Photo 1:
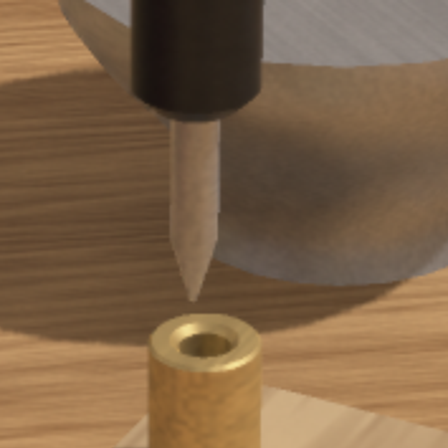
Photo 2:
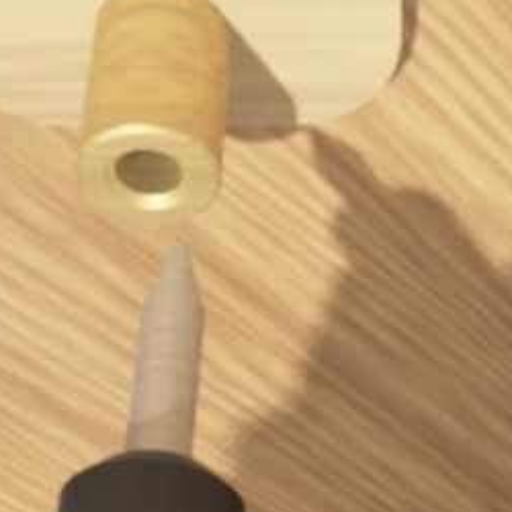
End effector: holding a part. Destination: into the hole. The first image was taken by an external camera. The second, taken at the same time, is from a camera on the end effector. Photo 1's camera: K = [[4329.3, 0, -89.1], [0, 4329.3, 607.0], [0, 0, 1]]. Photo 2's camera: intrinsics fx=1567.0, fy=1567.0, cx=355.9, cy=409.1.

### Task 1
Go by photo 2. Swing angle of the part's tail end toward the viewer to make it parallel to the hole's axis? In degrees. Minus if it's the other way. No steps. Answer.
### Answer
0

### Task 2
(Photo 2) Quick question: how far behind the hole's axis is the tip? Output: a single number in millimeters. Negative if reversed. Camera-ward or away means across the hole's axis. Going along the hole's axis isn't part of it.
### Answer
-0.7

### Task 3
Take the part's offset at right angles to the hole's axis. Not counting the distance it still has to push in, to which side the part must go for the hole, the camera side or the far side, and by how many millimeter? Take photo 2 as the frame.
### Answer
To the far side, 0.7 mm.
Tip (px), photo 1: (192, 300)
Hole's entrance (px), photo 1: (204, 339)
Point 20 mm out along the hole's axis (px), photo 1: (204, 166)
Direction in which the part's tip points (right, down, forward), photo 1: [0.02, 0.83, 0.55]
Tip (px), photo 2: (180, 238)
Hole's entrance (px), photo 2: (148, 180)
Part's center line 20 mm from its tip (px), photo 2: (158, 456)
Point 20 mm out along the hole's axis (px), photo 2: (127, 386)
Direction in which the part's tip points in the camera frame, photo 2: [0.02, -0.83, 0.56]
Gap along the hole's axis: 6.3 mm
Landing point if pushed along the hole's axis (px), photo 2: (185, 178)
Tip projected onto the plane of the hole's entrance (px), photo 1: (193, 353)

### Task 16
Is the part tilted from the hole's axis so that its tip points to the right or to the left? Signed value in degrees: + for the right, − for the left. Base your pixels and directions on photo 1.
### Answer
-1

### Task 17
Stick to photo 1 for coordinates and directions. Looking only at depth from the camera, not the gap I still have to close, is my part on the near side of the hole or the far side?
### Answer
It's on the near side.
